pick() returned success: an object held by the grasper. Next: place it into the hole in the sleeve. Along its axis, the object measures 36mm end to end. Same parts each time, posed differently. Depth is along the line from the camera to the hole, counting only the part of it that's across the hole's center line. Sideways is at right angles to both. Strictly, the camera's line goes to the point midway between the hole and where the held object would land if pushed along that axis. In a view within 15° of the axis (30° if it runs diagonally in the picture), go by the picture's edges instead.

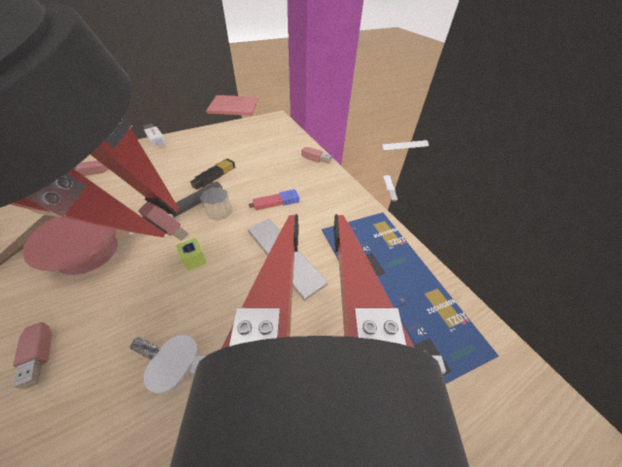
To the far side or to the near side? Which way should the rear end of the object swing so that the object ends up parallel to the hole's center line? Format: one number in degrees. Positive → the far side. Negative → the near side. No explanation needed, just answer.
3
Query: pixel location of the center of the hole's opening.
(188, 248)

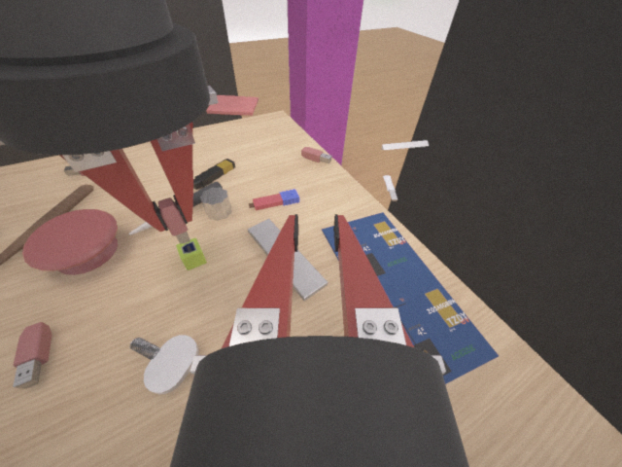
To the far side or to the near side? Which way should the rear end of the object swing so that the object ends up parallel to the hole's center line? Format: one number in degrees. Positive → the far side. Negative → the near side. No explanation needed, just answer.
0
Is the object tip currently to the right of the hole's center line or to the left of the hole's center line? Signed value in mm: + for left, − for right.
0
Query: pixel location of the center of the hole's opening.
(188, 248)

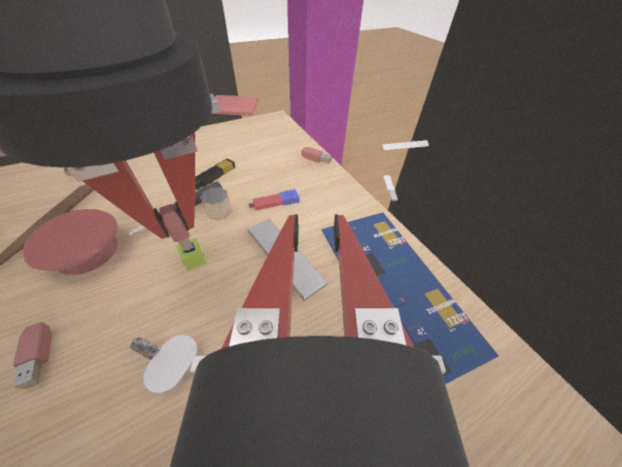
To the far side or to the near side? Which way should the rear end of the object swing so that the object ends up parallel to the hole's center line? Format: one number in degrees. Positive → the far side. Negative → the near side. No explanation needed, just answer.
-3
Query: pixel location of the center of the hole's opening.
(188, 248)

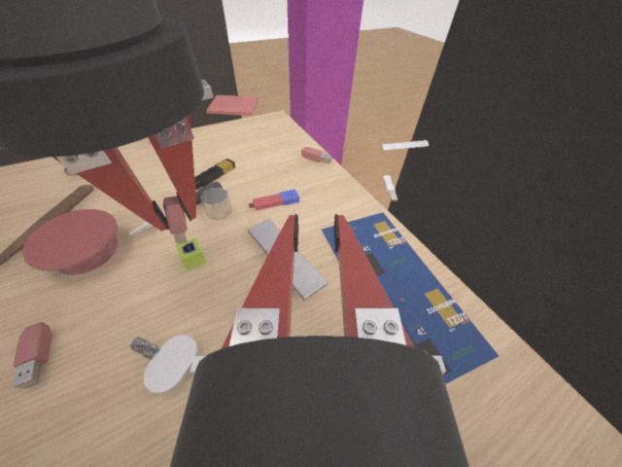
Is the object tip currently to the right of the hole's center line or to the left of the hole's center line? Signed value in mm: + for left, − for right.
2
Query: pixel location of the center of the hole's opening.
(188, 248)

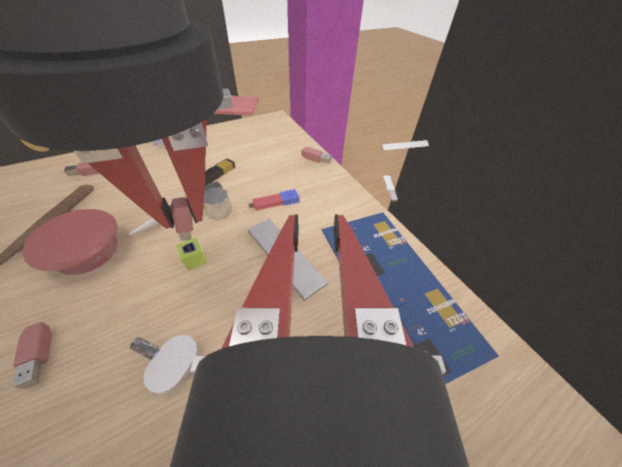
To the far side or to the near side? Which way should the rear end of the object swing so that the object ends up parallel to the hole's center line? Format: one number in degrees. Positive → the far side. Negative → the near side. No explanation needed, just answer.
10
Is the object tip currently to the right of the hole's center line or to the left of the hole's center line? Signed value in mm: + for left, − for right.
-1
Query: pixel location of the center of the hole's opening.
(188, 248)

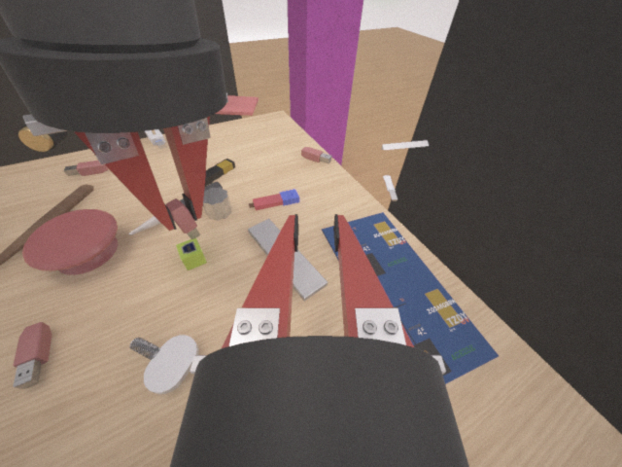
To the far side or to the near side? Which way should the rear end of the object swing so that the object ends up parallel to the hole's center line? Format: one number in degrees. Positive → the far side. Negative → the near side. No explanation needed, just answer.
6
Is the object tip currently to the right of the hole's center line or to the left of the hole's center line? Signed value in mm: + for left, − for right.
-7
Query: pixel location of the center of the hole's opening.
(188, 248)

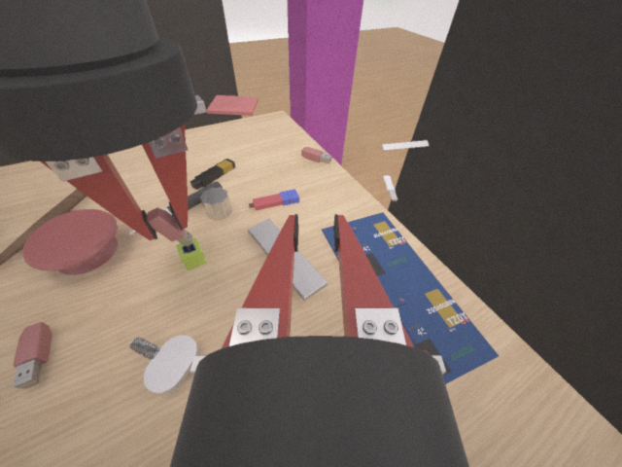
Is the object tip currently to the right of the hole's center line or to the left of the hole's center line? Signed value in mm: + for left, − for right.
-2
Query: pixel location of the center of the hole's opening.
(188, 248)

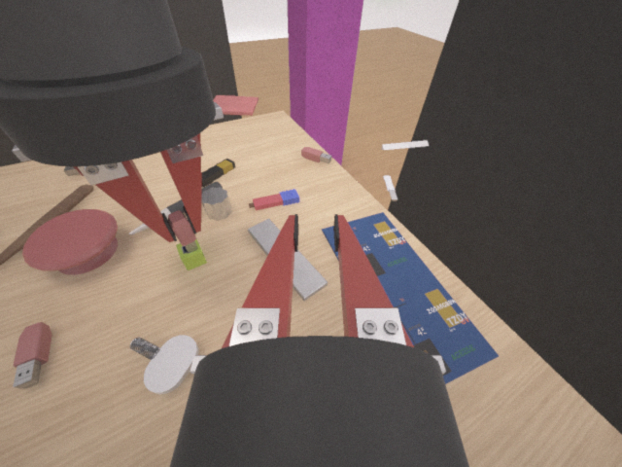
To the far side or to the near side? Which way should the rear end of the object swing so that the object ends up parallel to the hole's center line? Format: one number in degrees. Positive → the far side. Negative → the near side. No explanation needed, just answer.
4
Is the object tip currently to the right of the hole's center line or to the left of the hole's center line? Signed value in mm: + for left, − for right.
-2
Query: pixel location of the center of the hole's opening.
(188, 248)
